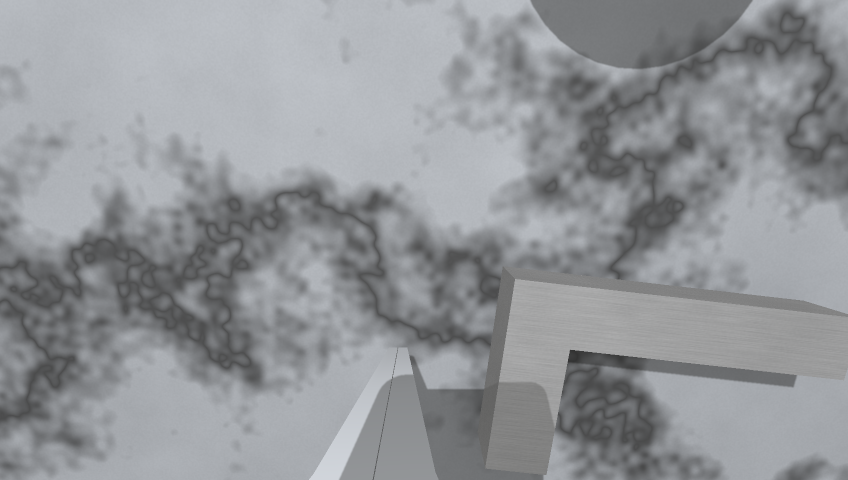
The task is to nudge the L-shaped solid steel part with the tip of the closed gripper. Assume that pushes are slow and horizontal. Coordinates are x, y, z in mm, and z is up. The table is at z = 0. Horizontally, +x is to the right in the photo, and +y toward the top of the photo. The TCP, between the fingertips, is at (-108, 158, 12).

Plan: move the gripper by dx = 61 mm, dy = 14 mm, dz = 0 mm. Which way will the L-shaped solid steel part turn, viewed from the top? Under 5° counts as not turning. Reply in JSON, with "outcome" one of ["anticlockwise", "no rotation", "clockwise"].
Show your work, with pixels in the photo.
The push goes from (398, 358) to (582, 318).
In the photo, it goes mostly right.
The center of mass is at (620, 342). Projected to the push's height, it's at (626, 346).
The push's line passes above the center of mass.
Pushing right, above the center of mass, turns it clockwise.
Answer: {"outcome": "clockwise"}
